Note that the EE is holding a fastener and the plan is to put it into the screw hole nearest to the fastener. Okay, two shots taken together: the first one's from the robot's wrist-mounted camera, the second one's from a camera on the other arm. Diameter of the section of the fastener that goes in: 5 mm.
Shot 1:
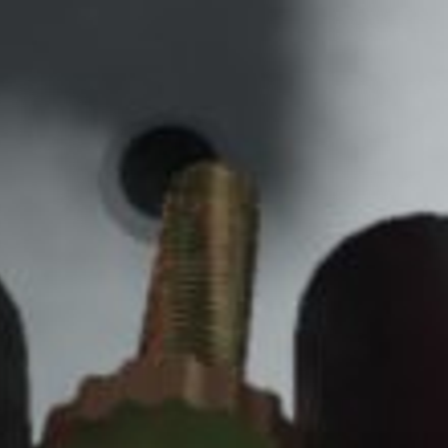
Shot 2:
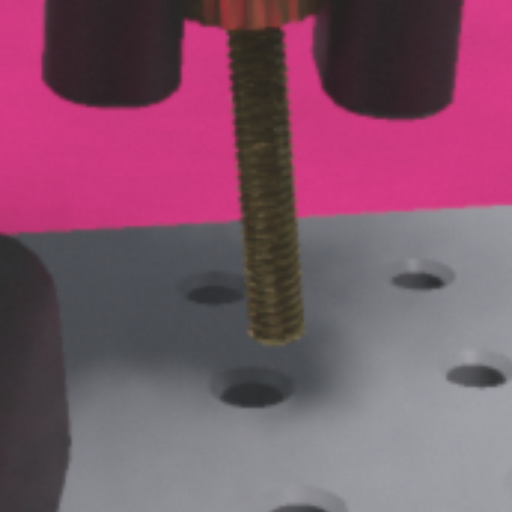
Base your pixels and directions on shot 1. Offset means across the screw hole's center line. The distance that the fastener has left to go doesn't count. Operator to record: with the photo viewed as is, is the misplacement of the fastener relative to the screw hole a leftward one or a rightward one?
Rightward

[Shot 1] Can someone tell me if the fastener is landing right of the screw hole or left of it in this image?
It's landing right of it.

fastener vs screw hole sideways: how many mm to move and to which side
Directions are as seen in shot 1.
2 mm, left

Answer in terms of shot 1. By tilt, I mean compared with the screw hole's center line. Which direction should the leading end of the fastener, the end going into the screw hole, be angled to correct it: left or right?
left
